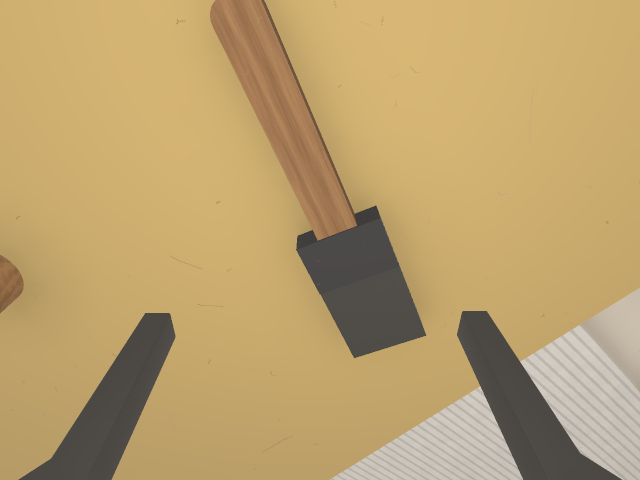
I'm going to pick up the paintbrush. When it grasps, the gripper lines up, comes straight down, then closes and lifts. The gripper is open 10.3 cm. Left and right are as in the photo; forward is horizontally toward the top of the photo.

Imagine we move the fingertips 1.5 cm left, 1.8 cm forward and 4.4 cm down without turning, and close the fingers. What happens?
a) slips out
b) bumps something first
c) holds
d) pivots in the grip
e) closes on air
c

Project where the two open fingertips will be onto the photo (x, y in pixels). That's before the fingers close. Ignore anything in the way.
[163, 226] and [400, 225]

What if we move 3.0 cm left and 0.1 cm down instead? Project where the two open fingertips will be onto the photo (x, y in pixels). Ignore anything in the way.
[91, 323] and [375, 321]

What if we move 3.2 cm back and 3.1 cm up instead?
[160, 465] and [473, 462]

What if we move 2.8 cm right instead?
[249, 325] and [535, 323]

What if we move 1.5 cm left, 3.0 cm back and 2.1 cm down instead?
[165, 345] and [398, 344]

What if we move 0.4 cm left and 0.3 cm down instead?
[166, 319] and [446, 317]

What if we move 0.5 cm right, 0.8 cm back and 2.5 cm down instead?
[206, 301] and [448, 300]

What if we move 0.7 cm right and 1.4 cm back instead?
[197, 354] and [470, 352]

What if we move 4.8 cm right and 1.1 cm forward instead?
[306, 299] and [602, 297]
